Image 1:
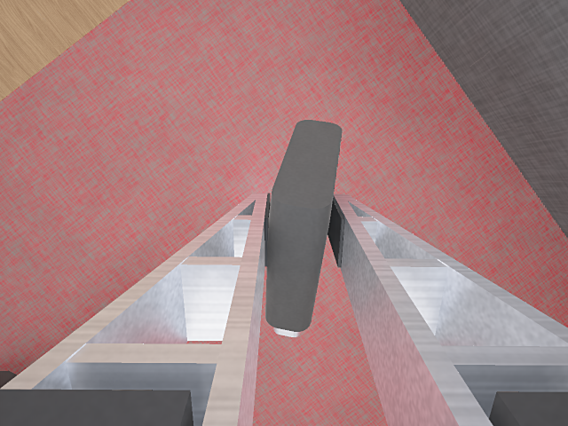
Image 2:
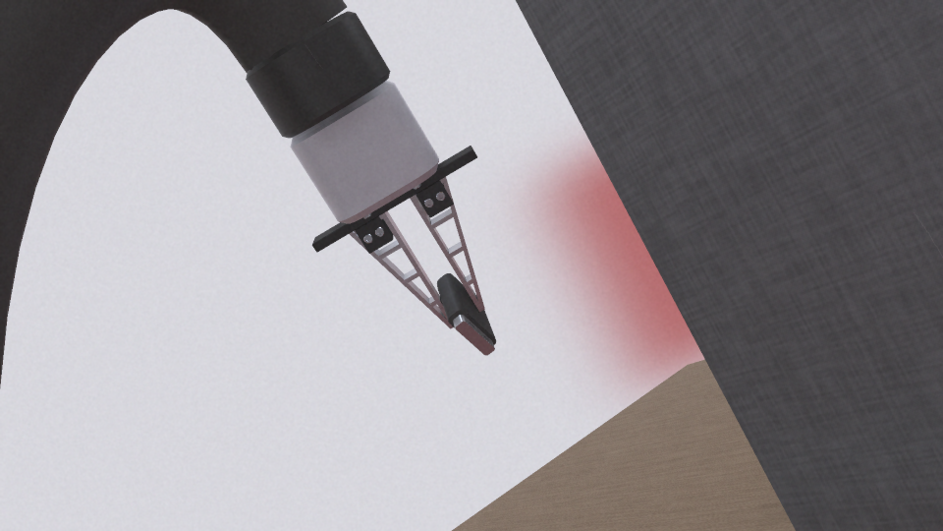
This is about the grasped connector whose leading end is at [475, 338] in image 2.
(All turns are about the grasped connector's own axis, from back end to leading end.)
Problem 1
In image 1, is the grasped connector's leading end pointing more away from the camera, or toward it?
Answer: away
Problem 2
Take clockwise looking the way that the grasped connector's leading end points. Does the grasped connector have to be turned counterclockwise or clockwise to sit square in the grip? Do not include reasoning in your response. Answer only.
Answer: counterclockwise
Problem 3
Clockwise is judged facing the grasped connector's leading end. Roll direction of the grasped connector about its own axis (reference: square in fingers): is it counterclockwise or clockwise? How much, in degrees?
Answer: counterclockwise, 11°
